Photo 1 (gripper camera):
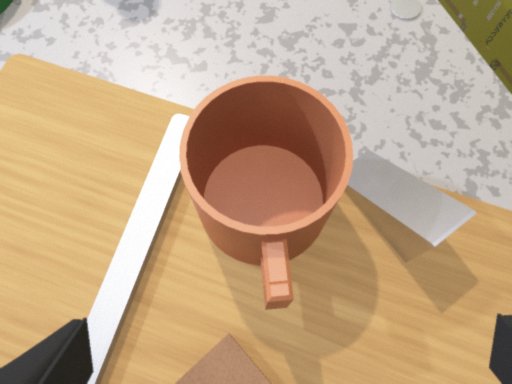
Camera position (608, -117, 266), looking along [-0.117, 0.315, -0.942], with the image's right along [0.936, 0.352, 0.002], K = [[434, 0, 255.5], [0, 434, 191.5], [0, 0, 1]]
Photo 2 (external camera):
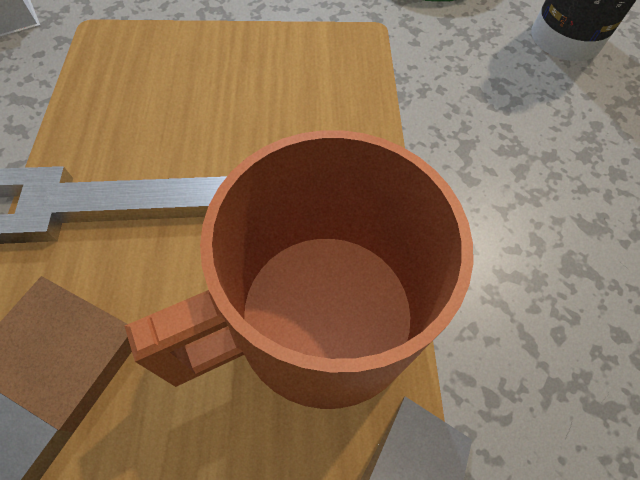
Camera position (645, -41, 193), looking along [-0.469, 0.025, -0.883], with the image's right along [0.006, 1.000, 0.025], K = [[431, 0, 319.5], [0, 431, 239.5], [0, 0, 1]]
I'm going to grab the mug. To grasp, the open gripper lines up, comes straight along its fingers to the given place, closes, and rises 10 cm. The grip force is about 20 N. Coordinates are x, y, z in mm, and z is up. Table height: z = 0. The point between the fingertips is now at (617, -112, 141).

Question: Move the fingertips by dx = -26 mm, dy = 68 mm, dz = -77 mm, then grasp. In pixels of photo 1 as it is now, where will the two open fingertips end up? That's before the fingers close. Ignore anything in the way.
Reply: (163, 189) and (384, 187)

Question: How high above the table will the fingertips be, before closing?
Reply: 64 mm

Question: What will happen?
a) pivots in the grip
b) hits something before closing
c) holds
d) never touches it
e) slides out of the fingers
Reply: c

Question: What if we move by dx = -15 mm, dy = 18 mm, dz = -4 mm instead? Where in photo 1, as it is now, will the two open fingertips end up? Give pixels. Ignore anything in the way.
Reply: (79, 265) and (446, 262)

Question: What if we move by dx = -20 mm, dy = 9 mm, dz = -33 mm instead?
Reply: (85, 300) and (392, 297)

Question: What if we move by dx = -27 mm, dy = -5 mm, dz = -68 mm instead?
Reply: (86, 332) and (344, 330)

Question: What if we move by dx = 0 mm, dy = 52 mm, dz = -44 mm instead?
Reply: (189, 218) and (459, 215)

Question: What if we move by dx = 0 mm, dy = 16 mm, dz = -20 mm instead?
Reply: (136, 294) and (470, 291)
